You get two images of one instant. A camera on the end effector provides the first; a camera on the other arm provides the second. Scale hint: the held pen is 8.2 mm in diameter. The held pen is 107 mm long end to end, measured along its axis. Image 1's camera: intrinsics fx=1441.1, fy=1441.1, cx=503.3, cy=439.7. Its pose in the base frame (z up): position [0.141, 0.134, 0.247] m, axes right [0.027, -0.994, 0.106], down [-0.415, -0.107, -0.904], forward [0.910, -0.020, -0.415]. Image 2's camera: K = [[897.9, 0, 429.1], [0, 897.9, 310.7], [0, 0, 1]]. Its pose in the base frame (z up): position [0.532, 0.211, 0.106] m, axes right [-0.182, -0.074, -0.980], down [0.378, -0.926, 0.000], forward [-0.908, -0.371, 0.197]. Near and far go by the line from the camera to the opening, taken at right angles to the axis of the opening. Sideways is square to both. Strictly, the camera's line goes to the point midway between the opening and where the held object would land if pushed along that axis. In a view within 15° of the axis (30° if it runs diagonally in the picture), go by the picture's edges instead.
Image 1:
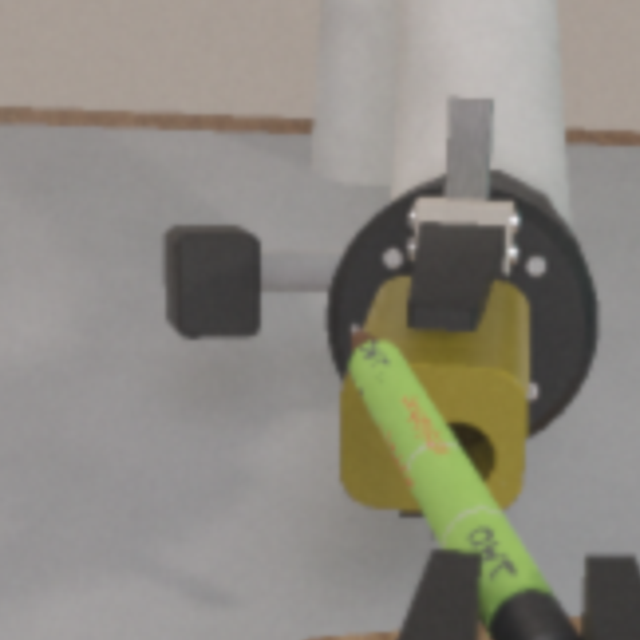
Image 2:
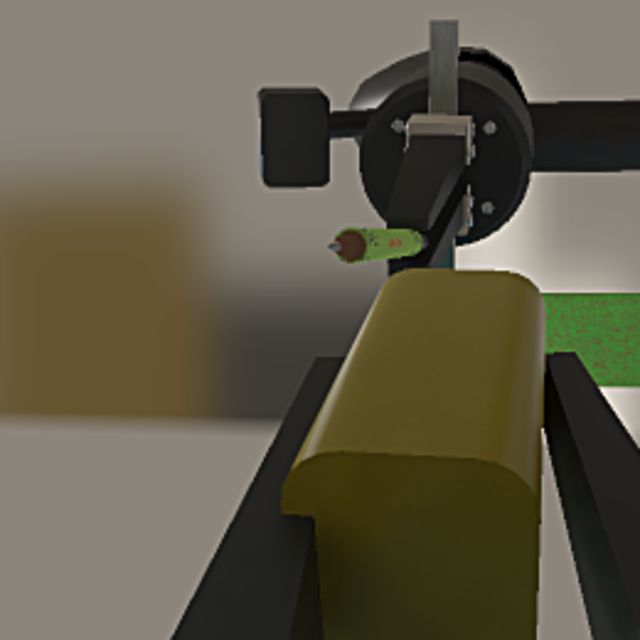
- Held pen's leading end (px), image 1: [353, 327]
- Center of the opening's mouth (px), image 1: [456, 459]
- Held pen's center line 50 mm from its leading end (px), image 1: [423, 446]
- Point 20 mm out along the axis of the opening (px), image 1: [451, 502]
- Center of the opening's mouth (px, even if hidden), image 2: [479, 384]
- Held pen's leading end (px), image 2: [329, 246]
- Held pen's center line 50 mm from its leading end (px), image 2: [379, 243]
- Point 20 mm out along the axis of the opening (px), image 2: [487, 339]
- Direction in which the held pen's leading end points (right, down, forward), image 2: [-0.15, 0.09, -0.99]
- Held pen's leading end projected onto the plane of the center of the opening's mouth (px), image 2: [295, 293]
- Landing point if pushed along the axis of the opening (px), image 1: [371, 283]
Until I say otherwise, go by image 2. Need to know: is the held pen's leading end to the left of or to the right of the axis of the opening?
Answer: Left
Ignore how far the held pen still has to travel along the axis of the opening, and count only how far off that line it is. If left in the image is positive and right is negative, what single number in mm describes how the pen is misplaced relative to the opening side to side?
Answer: +37.1 mm
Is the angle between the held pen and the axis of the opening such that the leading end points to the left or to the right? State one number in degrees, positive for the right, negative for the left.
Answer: -7.7
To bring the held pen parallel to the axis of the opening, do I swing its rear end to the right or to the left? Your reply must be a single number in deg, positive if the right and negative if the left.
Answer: -7.7
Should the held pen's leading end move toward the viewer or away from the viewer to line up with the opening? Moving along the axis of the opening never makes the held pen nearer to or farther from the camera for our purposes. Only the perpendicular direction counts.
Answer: Away
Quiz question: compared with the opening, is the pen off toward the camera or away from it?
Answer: Toward it
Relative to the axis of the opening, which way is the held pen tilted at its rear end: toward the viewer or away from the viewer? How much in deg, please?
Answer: Away, 15.5°
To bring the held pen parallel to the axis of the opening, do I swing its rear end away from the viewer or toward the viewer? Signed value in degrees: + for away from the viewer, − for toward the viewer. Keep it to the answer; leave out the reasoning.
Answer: -15.5
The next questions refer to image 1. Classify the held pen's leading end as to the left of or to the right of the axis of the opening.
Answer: Left
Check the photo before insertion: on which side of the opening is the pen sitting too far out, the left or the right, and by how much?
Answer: The left, 22.9 mm
